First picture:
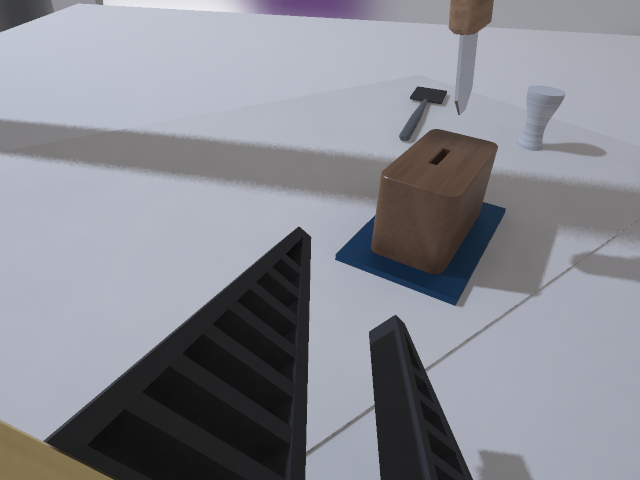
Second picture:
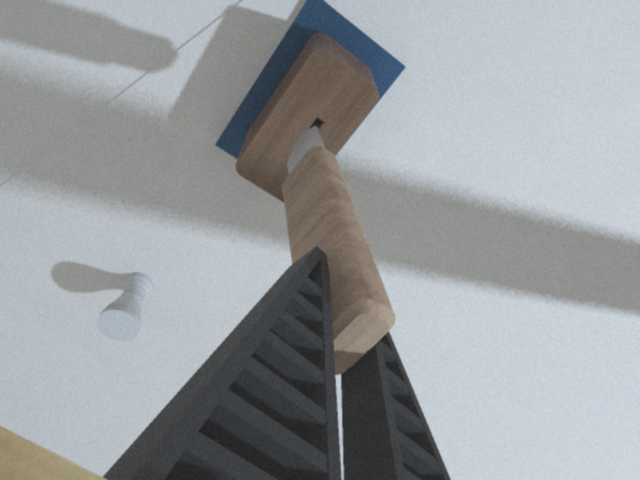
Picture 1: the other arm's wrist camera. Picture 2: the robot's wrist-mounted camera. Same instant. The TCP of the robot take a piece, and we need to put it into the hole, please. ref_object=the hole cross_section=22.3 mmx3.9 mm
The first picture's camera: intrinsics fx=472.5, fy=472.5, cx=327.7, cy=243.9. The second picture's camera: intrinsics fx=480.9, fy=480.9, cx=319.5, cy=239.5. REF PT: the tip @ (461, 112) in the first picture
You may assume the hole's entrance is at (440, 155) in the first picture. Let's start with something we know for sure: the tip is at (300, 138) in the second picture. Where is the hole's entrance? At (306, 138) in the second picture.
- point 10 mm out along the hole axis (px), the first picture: (444, 136)
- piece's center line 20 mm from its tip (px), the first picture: (466, 65)
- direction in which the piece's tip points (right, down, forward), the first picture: [0.06, 0.83, 0.56]
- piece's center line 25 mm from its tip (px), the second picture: (306, 162)
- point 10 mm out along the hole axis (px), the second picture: (306, 146)
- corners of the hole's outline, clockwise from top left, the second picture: (316, 117), (323, 122), (296, 158), (290, 153)
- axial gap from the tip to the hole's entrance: 25.0 mm
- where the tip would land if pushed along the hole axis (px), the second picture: (302, 119)
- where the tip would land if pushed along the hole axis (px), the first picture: (450, 163)

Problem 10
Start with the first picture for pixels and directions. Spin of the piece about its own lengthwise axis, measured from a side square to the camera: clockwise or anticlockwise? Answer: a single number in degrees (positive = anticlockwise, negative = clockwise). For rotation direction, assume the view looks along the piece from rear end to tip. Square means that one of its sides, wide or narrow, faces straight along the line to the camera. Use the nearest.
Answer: -16

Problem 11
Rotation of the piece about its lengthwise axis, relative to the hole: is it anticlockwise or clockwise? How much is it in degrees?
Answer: clockwise, 2°

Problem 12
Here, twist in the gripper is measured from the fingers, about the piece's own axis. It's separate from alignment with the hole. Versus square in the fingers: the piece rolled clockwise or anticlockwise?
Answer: anticlockwise

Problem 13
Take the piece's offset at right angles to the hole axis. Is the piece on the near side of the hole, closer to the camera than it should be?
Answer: Yes

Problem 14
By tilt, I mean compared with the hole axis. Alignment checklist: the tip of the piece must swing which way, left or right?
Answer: left

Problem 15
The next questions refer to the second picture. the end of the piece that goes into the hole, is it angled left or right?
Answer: left

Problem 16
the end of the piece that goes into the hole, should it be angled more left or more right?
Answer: right
